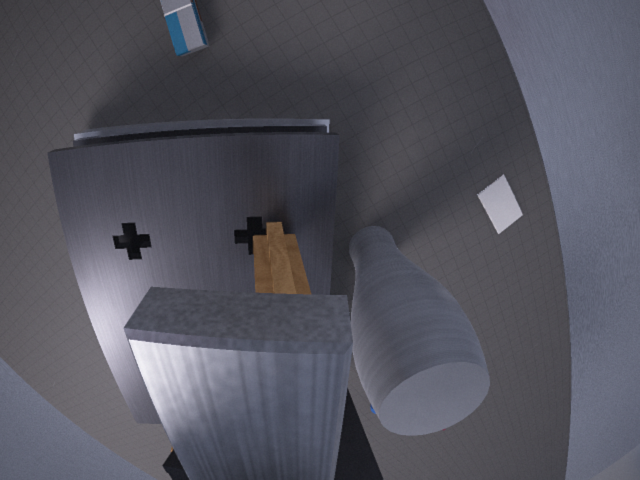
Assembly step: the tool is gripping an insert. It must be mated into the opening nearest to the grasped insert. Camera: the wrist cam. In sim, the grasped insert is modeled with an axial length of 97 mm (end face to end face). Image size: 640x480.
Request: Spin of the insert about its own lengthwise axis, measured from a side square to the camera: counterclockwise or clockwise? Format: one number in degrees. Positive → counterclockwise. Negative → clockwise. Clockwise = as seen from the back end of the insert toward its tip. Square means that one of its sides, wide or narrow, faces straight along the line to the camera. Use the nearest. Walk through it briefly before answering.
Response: Across its tip, its midline runs from (255, 241) to (293, 239)
Square to the camera, that would run from (255, 243) to (292, 237)
So it's rolled about 6° clockwise
So: -6
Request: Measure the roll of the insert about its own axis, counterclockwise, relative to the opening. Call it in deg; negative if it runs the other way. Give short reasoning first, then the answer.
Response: Across its tip, its midline runs from (255, 241) to (293, 239)
Matched to the opening, that would run from (255, 241) to (293, 239)
So it's rolled about 0°
So: 0
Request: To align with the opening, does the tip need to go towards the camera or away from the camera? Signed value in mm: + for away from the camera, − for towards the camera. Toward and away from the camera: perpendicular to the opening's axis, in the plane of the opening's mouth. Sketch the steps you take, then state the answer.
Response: Tip at (274, 240), opening at (255, 236)
Gap along the axis ≈ 4.8 mm
Pushed straight in, it lands at (273, 236)
Its miss has a component of 1.9 px away from the camera
Scale that way ≈ 1.91 px/mm
Offset = 1.9 / 1.91 = 1.0 mm
So: -1.0
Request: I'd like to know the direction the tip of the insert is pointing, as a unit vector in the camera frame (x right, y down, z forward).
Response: [-0.18, -0.46, 0.87]
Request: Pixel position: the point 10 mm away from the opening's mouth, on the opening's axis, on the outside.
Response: (255, 245)
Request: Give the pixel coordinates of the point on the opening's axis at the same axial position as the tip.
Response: (255, 240)
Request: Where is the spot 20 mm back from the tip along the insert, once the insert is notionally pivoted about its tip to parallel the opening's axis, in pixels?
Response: (277, 261)
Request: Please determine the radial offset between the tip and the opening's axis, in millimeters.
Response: 8.7
